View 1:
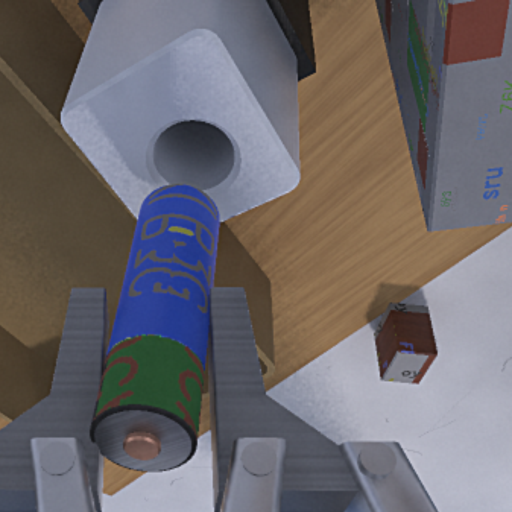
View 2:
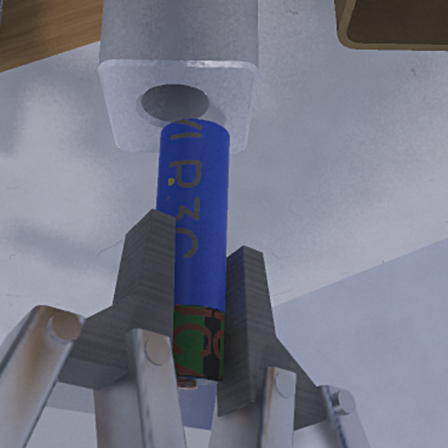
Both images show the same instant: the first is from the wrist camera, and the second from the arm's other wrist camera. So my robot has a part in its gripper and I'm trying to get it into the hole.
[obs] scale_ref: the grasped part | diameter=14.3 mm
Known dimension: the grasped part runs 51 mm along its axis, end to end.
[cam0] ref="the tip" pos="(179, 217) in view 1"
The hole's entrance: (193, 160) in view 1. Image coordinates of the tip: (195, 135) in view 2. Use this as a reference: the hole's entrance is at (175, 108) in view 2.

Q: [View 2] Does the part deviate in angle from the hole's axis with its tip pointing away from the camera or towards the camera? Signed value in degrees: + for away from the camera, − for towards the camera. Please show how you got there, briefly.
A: Tip at (195, 135)
50 mm back along its center line: (184, 381)
If it were straight, that would be at (189, 380)
The difference has a component of 1.6 px away from the camera
At about 0.76 px/mm, that's 1.6 / 0.76 = 2.1 mm
Its rear end leans asin(2.1 / 50) = 2° that way, so its tip points towards the camera
Answer: -2

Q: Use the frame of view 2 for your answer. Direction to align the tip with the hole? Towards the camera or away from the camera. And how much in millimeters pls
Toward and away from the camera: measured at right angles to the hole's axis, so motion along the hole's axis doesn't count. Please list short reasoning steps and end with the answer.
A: View 2: tip at (195, 135), hole at (175, 108)
View 1: tip at (179, 217), hole at (193, 160)
Let g be the gap along the axis, d the offset away from view 2's camera, and s the offset to the right in view 2
s ≈ 4.4 mm
In view 2 it looks 5.2 mm out along the axis: 0.84 g + 0.55 d - 0.01 s = 5.2
In view 1 it looks 9.9 mm out along the axis: 0.56 g - 0.66 d + 0.49 s = 9.9
Solving: g = 9.0 mm, d = -4.1 mm
Answer: 4.1 mm away

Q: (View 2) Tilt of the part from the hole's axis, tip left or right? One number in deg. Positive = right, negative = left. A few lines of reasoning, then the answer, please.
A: Tip at (195, 135)
50 mm back along its center line: (184, 381)
If it were straight, that would be at (189, 380)
The difference has a component of 4.8 px left
At about 5.48 px/mm, that's 4.8 / 5.48 = 0.9 mm
Its rear end leans asin(0.9 / 50) = 1° that way, so its tip points right
Answer: 1

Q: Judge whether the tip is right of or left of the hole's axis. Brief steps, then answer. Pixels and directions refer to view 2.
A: Tip at (195, 135), hole at (175, 108)
Gap along the axis ≈ 8.9 mm
Pushed straight in, it lands at (196, 97)
Its miss has a component of 20.5 px right
Scale that way ≈ 4.71 px/mm
Offset = 20.5 / 4.71 = 4.4 mm
Answer: right
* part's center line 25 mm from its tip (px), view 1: (163, 313)
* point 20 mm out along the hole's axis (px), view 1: (183, 232)
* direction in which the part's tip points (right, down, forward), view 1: [0.13, -0.72, 0.68]
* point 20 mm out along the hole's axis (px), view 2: (172, 192)
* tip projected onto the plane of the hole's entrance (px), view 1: (183, 187)
